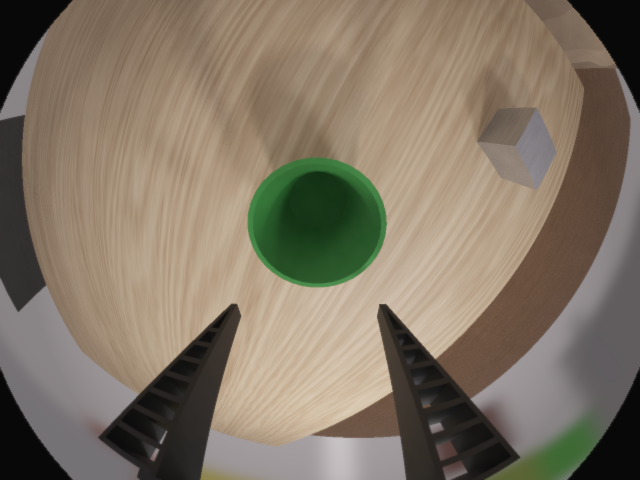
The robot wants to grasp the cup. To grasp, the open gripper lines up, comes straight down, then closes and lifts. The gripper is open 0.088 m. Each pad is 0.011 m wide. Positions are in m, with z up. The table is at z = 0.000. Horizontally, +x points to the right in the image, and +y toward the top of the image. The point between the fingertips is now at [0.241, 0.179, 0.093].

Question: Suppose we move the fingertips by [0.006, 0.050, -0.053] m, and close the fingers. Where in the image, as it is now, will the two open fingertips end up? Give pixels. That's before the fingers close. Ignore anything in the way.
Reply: [258, 209] and [377, 207]

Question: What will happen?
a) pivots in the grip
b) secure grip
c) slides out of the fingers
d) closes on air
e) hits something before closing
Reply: b

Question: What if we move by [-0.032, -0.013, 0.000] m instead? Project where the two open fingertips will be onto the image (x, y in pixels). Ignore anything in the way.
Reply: [203, 318] and [325, 326]

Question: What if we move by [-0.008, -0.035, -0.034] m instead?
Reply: [250, 312] and [353, 313]

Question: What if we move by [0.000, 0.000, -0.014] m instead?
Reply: [245, 297] and [373, 296]

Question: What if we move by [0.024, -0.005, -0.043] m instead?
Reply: [285, 279] and [393, 277]

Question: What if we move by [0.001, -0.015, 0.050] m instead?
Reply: [224, 388] and [391, 392]

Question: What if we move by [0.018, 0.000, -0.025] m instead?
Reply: [272, 288] and [393, 285]

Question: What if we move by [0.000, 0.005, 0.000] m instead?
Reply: [237, 304] and [379, 304]
